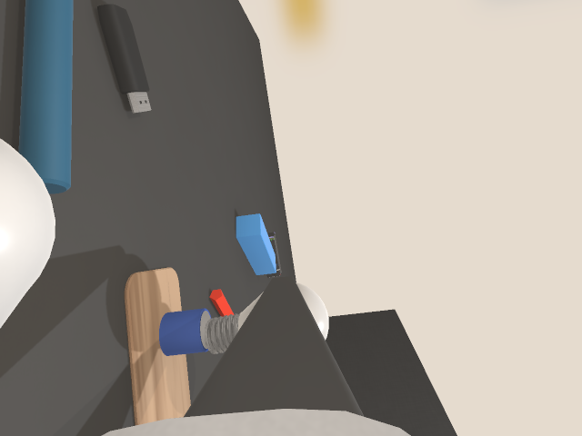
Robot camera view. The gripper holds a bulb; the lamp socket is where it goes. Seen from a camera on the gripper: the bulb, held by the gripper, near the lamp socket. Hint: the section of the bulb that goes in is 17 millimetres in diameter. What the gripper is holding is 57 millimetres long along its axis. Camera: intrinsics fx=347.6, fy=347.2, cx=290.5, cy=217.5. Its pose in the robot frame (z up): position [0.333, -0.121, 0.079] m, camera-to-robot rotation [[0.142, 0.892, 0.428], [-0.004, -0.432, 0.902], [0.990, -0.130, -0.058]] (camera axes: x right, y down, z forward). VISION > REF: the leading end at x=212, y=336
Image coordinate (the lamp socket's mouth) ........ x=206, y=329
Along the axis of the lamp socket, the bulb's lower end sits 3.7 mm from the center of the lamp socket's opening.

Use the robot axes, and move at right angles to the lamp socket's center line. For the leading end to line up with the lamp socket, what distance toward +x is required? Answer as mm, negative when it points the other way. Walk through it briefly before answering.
Move toward the bottom of the picture ≈ -3.4 mm, along [0.74, -0.67, 0.00]
Move away from the viewer ≈ 2.9 mm, along [0.67, 0.74, 0.00]
x: -3.4 × 0.74 + 2.9 × 0.67 = -0.6 mm
Final answer: -0.6

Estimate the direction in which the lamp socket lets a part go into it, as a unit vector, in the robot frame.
[0.00, 0.00, -1.00]

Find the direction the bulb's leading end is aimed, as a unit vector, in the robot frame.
[0.14, 0.07, -0.99]

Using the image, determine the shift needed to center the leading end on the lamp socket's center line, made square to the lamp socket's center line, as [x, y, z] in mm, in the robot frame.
[-0.5, 4.4, 0.0]

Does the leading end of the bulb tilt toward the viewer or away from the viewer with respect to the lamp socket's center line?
Away

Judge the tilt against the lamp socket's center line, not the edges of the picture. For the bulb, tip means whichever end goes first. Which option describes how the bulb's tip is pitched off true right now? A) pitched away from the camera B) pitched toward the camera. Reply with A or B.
A

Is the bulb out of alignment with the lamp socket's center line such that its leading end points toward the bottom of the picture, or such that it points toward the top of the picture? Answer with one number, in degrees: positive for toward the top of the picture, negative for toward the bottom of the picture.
-4
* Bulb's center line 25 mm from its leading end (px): x=261, y=327
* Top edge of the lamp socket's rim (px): x=205, y=310
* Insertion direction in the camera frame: [-0.99, 0.13, 0.06]
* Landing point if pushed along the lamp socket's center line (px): x=204, y=337
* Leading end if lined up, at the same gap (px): x=213, y=328
